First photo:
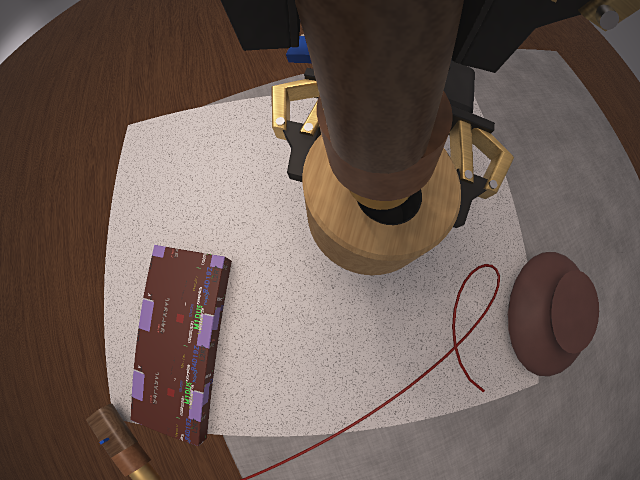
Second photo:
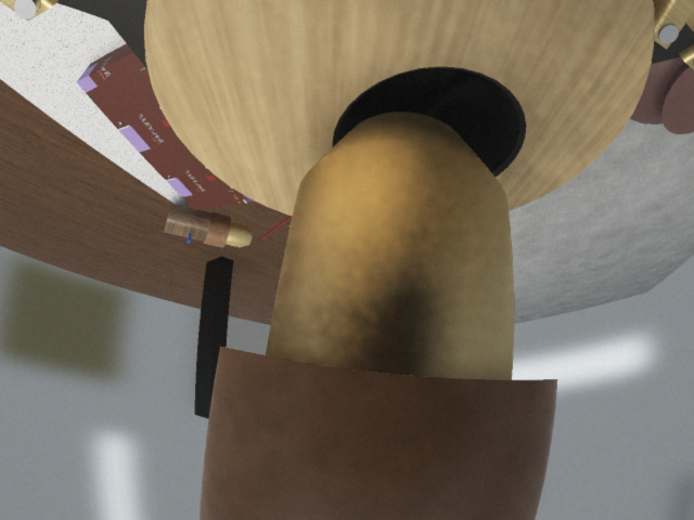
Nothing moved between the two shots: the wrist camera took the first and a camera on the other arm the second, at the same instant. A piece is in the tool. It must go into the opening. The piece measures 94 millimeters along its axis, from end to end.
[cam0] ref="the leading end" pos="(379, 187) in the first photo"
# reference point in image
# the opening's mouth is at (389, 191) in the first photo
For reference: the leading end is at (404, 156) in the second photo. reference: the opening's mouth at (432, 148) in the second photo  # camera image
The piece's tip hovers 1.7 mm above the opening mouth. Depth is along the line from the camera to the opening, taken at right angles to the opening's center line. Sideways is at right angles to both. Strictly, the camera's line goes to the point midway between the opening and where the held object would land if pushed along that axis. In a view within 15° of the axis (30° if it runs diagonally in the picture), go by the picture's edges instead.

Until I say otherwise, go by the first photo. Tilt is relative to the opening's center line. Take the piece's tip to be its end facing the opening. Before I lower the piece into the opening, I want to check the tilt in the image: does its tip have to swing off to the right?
No

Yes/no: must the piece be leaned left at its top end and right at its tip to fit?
no

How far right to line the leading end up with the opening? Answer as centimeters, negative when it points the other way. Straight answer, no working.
0.42

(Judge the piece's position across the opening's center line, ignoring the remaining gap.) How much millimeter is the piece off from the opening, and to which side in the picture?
4.2 mm to the left
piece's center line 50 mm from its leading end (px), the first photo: (384, 105)
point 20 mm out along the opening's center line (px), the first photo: (401, 168)
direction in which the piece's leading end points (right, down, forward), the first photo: [0.18, 0.26, 0.95]
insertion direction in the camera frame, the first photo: [0.04, 0.26, 0.97]
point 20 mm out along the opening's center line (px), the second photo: (456, 283)
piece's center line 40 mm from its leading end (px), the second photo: (372, 476)
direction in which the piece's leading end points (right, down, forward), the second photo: [0.14, -0.93, 0.33]
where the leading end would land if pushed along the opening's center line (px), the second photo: (403, 146)
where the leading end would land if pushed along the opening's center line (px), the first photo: (379, 189)

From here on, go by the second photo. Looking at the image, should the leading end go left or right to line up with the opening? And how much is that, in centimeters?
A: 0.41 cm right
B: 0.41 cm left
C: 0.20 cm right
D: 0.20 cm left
A
